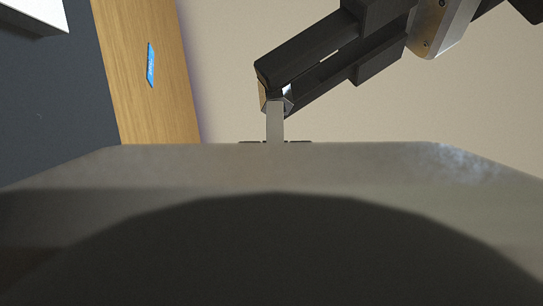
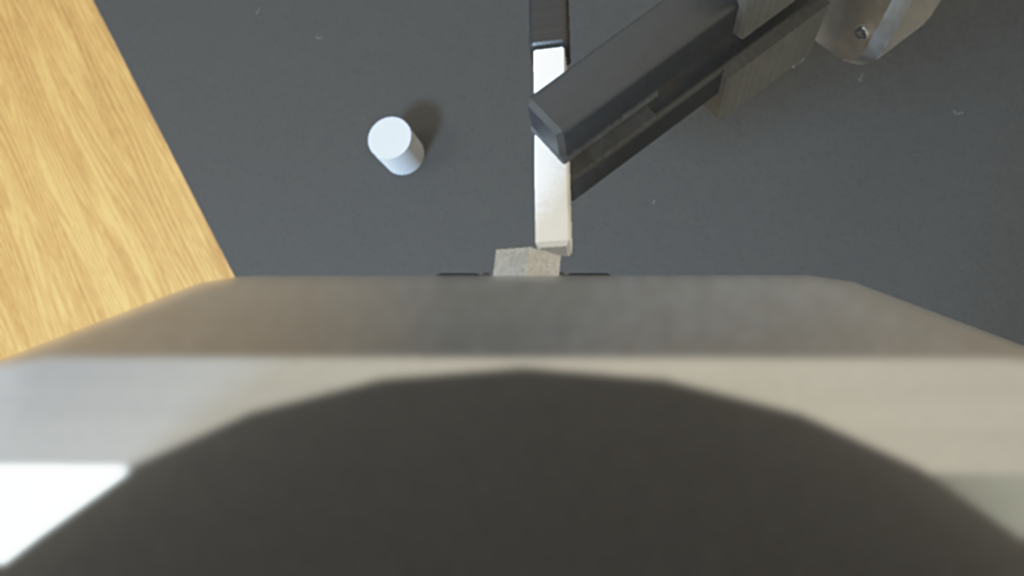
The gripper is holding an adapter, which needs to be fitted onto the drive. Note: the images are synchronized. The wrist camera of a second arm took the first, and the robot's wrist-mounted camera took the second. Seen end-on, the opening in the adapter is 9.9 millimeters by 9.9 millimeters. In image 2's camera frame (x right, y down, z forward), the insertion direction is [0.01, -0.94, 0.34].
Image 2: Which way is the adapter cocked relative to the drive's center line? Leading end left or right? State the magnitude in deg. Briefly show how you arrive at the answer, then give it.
Leading end at [528, 256]
10 mm back along its center line: [524, 291]
If it were straight, that would be at [528, 290]
The difference has a component of 4.0 px left
At about 3.62 px/mm, that's 4.0 / 3.62 = 1.1 mm
Its tail end leans asin(1.1 / 10) = 6° that way, so its leading end points right
Answer: 6° right
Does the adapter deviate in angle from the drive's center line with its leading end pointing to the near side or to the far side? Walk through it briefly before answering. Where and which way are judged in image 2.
Leading end at [528, 256]
10 mm back along its center line: [524, 291]
If it were straight, that would be at [528, 290]
The difference has a component of 1.4 px to the far side
At about 1.21 px/mm, that's 1.4 / 1.21 = 1.2 mm
Its tail end leans asin(1.2 / 10) = 7° that way, so its leading end points to the near side
Answer: Near side
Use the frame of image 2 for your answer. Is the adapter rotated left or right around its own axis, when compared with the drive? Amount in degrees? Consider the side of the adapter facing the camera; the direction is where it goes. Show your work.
Across its leading end, its midline runs from [497, 253] to [559, 259]
Matched to the drive, that would run from [497, 255] to [559, 258]
So it's rolled about 9° right
Answer: 9° right
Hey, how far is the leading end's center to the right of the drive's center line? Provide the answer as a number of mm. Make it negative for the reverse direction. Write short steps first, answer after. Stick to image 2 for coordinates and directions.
Leading end at [528, 256], drive at [554, 251]
Gap along the axis ≈ 1.7 mm
Pushed straight on, it lands at [528, 251]
Its miss has a component of 25.9 px left
Scale that way ≈ 3.55 px/mm
Offset = 25.9 / 3.55 = 7.3 mm
Answer: -7.3
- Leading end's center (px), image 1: [277, 108]
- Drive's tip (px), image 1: [274, 104]
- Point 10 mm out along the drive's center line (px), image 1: [274, 89]
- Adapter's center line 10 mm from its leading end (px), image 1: [275, 95]
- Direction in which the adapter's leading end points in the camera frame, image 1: [0.10, 0.86, -0.50]
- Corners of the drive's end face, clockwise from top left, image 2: [538, 247], [567, 245], [569, 256], [542, 258]
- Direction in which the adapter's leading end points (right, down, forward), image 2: [0.11, -0.97, 0.22]
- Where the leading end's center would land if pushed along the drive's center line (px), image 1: [277, 110]
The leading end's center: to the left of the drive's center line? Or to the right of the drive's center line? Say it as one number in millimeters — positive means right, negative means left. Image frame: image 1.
1.4
